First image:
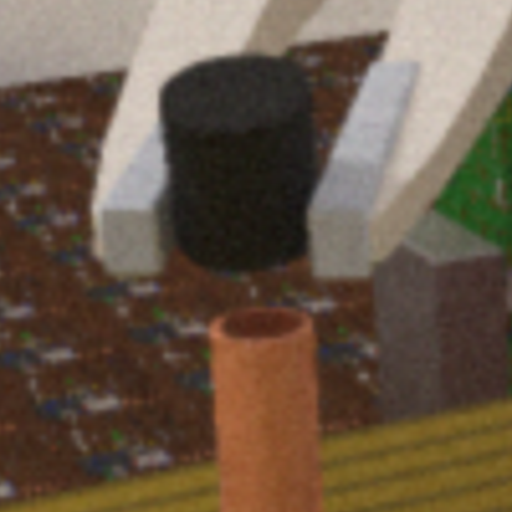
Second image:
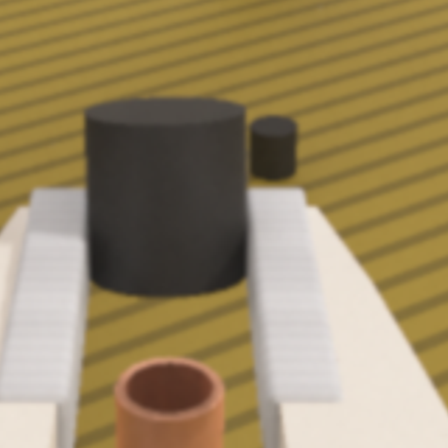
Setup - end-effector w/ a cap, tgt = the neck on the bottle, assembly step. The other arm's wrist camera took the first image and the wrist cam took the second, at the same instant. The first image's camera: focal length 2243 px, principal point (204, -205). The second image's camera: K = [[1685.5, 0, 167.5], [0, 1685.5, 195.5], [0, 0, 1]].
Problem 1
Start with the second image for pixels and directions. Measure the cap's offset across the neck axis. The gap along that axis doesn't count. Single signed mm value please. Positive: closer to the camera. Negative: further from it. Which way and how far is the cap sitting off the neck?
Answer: -2.9
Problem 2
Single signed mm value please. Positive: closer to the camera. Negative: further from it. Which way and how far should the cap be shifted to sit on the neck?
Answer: 2.9
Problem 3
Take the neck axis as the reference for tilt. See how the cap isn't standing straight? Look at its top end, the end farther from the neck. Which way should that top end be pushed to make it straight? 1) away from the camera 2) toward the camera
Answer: 2
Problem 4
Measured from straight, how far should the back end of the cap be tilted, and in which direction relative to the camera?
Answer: 15°, toward the camera
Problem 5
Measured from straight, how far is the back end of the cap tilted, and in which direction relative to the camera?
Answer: 15°, away from the camera
